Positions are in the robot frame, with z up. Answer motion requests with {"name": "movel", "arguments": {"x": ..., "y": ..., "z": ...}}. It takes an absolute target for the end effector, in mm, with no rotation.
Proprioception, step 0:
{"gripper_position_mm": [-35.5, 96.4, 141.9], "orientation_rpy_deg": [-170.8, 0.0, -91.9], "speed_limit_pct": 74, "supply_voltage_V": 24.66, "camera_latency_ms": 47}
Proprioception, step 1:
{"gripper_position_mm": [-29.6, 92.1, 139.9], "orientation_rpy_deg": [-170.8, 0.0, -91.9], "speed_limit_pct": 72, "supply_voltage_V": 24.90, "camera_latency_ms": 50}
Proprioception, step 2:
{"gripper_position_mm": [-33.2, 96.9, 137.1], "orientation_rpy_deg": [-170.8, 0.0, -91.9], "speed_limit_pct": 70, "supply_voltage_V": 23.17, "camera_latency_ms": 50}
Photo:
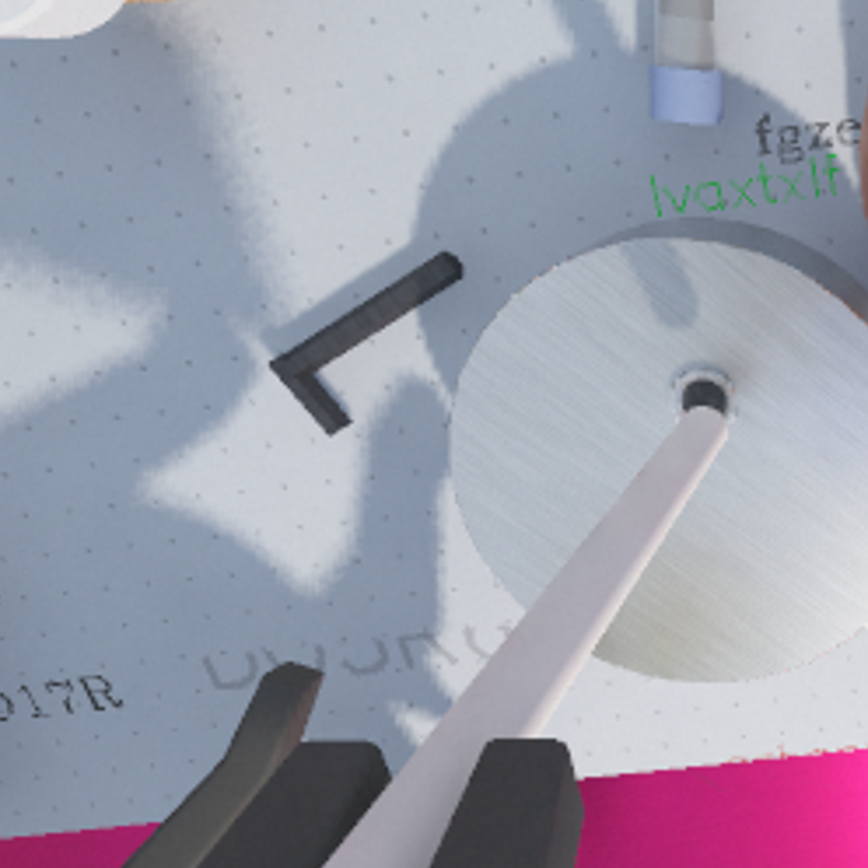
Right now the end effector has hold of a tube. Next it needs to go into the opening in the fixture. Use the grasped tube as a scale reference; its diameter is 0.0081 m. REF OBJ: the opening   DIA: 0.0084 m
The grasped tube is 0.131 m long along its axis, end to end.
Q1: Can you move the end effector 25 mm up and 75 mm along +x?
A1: {"name": "movel", "arguments": {"x": 41.8, "y": 96.9, "z": 162.1}}
